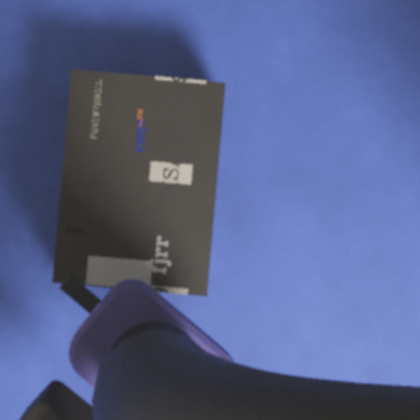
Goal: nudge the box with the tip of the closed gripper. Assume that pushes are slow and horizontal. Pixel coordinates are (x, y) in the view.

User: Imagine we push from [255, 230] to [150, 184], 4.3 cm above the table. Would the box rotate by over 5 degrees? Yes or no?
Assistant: No
